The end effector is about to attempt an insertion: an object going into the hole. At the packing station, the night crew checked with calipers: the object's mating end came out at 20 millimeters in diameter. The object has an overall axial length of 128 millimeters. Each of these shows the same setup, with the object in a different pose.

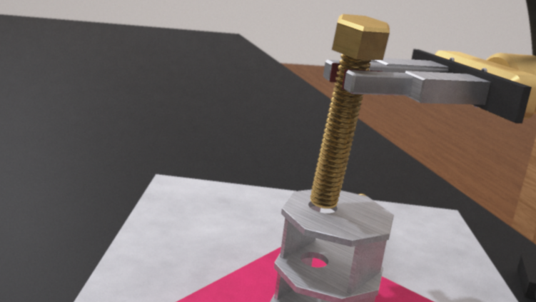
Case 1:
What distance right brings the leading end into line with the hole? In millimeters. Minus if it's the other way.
0.0

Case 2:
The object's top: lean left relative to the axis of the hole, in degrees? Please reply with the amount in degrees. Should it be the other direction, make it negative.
-3

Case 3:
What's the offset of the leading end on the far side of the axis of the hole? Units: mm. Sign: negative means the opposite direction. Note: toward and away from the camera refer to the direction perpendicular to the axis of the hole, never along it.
0.0
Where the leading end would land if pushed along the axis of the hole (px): (322, 206)
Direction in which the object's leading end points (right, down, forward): [-0.16, 0.90, 0.41]

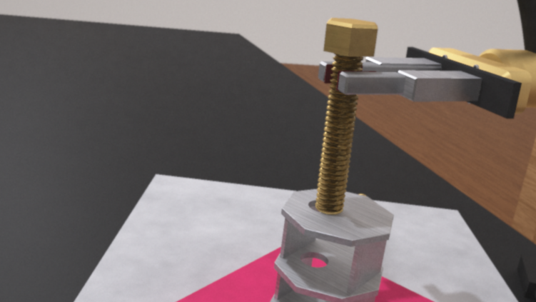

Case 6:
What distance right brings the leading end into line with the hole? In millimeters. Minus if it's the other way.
-4.6

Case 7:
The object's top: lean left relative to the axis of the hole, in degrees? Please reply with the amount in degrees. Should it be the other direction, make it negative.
2

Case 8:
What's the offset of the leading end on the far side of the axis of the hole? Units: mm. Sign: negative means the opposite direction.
-3.1
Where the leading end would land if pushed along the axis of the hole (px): (329, 209)
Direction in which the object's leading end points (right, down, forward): [-0.09, 0.95, 0.30]

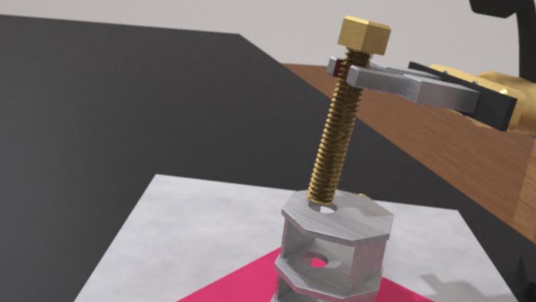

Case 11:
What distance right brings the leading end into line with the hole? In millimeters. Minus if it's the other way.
3.2

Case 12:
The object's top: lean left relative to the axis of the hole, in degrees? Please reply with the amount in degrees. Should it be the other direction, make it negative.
-6

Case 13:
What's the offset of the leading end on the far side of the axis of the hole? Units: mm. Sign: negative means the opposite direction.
7.5
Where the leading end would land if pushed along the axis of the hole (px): (319, 201)
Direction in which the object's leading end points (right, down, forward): [-0.24, 0.94, 0.23]

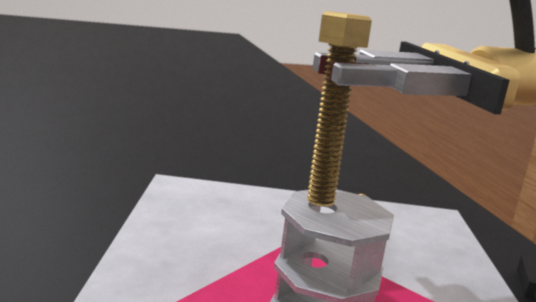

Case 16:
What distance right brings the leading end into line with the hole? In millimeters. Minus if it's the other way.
2.0

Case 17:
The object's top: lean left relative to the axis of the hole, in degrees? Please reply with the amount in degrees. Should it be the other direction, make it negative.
1

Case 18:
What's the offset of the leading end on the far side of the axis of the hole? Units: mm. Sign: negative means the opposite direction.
-0.9
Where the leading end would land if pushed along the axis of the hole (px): (319, 206)
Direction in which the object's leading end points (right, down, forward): [-0.12, 0.96, 0.24]

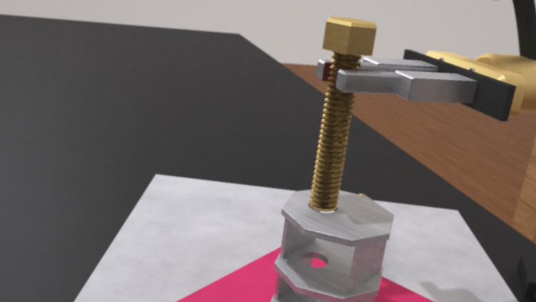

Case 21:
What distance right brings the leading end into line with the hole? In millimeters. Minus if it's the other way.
0.0

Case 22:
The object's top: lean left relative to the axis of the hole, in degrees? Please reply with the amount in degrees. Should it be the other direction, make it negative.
0

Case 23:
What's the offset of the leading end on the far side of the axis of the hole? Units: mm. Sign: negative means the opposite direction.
0.0
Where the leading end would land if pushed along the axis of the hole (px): (322, 206)
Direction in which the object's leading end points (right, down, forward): [-0.12, 0.95, 0.29]

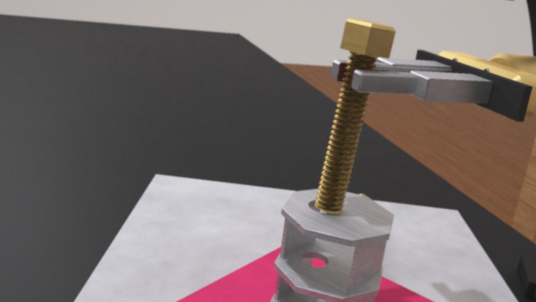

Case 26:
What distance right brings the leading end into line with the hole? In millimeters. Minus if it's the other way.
-3.9

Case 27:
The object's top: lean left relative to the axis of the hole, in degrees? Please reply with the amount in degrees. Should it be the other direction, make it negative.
-4

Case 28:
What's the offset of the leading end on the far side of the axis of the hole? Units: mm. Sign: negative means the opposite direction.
-3.4
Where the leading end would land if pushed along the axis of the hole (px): (328, 209)
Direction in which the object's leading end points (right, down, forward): [-0.19, 0.95, 0.25]

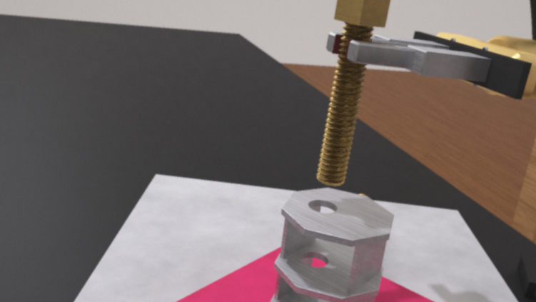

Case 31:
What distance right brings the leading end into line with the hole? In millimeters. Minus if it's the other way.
-2.3

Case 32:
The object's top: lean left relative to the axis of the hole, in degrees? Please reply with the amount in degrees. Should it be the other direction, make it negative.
-1

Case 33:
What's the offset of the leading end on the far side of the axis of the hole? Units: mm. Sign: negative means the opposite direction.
1.4
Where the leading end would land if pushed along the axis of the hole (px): (326, 206)
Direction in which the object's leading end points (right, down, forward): [-0.14, 0.93, 0.34]

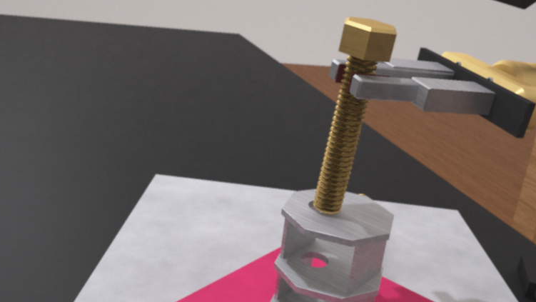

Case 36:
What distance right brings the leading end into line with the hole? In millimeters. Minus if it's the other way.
-2.9

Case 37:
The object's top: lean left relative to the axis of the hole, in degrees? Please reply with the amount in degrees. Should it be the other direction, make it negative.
-4

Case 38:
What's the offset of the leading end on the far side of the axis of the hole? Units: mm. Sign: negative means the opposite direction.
-5.2
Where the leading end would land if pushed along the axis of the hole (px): (326, 210)
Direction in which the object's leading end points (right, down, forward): [-0.18, 0.91, 0.36]
